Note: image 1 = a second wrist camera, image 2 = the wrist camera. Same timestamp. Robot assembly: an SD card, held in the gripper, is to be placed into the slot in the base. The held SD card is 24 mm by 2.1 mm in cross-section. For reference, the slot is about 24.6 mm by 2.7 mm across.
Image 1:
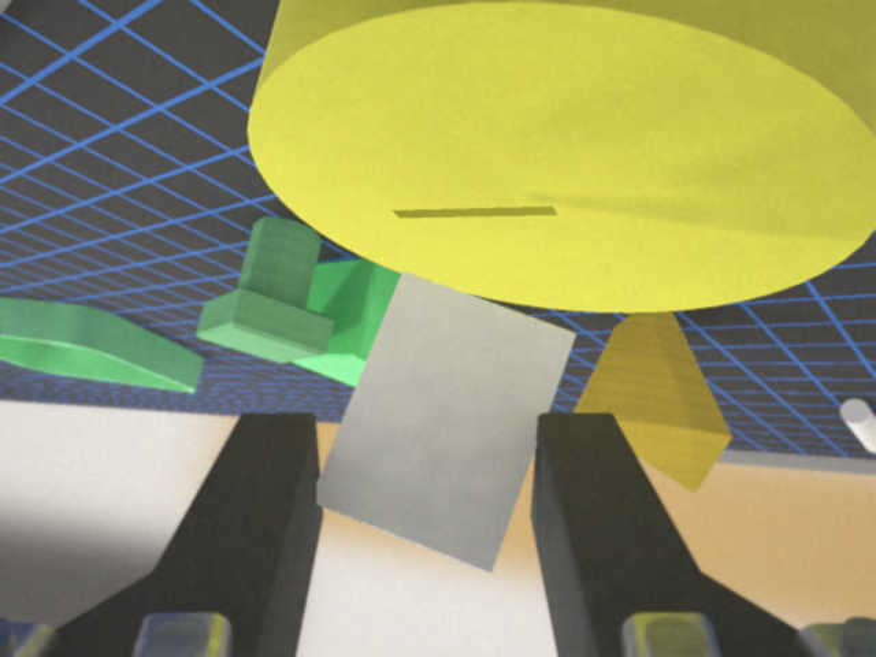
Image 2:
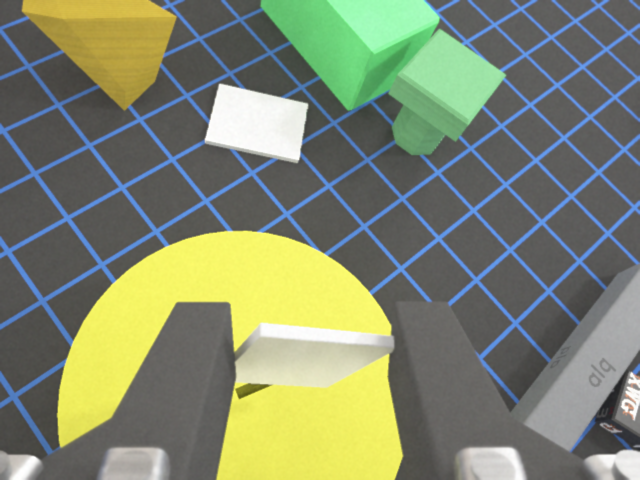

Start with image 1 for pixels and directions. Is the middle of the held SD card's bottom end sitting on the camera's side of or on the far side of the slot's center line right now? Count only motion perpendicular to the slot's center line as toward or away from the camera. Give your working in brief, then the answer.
Image 1: leading end at (488, 303), slot at (471, 212)
Image 2: leading end at (273, 379), slot at (285, 373)
Let g be the gap along the axis, d the offset away from image 1's camera, and s the offset to the right in image 1
s ≈ 4.4 mm
In image 1 it looks 11.2 mm out along the axis: 0.91 g + 0.42 d - 0.01 s = 11.2
In image 2 it looks -2.6 mm out along the axis: 0.21 g + 0.77 d - 0.61 s = -2.6
Solving: g = 14.1 mm, d = -3.7 mm
So: camera's side

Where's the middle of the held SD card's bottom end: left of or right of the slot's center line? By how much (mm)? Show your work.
Leading end at (488, 303), slot at (471, 212)
Gap along the axis ≈ 14.1 mm
Pushed straight in, it lands at (504, 206)
Its miss has a component of 31.9 px right
Scale that way ≈ 7.19 px/mm
Offset = 31.9 / 7.19 = 4.4 mm
So: right, 4.4 mm

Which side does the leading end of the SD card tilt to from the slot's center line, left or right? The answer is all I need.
right

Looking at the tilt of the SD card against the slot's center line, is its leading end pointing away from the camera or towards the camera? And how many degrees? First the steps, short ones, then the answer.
If it were straight, the SD card would be seen about 72° from end-on
It's seen about 76° from end-on
Its tail end leans 76 - 72 = 4° away from the camera, so its leading end points towards the camera
So: towards, 4°

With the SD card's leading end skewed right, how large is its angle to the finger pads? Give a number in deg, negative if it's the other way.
21

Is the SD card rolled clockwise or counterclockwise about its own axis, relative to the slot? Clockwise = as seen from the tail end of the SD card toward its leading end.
clockwise

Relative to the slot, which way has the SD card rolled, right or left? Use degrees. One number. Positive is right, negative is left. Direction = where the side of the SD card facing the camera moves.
24
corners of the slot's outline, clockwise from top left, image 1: (391, 210), (553, 206), (558, 215), (399, 218)
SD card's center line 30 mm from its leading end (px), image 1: (405, 521)
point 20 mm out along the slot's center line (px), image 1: (446, 347)
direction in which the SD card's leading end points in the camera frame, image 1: [0.36, -0.92, 0.18]
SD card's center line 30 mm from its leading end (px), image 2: (328, 339)
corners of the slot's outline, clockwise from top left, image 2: (234, 388), (328, 349), (333, 359), (238, 399)
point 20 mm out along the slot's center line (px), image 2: (298, 356)
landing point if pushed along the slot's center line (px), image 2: (266, 389)
